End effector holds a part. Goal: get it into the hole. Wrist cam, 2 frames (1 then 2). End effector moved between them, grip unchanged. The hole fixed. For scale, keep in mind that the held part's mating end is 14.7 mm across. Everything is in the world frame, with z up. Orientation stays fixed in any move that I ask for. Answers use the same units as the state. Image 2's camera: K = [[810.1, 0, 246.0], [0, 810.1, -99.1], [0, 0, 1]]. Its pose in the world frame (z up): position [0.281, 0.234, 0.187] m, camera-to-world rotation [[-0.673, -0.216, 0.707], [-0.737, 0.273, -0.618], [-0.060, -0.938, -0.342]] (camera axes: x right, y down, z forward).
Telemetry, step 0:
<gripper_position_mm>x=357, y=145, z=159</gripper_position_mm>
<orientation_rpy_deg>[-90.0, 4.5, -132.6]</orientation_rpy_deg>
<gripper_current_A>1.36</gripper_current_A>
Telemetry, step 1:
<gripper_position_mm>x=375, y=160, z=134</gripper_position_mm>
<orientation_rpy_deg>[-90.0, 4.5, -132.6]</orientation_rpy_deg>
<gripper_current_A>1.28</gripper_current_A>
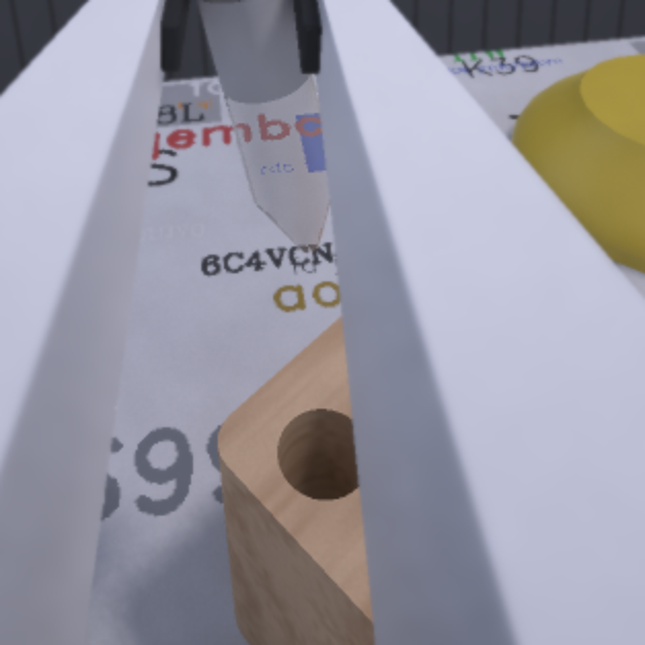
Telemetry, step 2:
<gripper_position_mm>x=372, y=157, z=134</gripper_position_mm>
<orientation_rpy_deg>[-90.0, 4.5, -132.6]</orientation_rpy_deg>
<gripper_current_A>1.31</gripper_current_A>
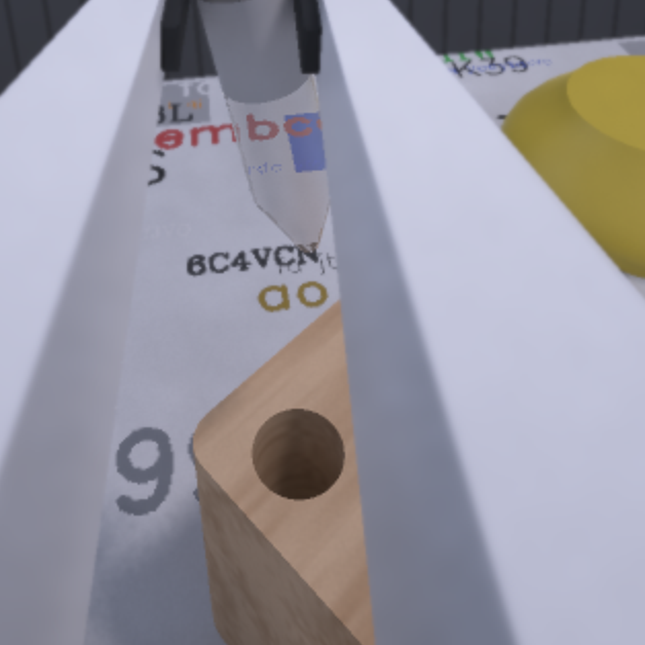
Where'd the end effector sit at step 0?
x=357, y=145, z=159
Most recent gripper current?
1.31 A
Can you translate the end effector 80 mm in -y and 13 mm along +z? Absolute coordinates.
x=372, y=77, z=147
